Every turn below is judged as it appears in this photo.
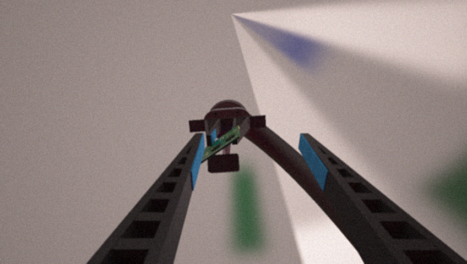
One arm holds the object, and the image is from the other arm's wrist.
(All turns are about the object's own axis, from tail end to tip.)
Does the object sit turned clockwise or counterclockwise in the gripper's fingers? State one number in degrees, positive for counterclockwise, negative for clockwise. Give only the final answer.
31
